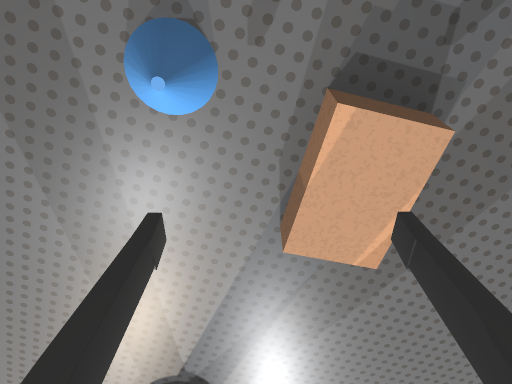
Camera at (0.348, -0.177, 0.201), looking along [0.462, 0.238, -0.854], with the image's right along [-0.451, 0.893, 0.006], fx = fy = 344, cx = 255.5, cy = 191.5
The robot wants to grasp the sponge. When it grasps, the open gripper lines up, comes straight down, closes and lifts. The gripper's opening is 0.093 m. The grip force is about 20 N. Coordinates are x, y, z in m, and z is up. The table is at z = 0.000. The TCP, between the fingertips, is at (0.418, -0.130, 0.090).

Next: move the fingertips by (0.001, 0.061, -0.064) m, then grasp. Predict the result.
It's held firmly, and lifts cleanly.
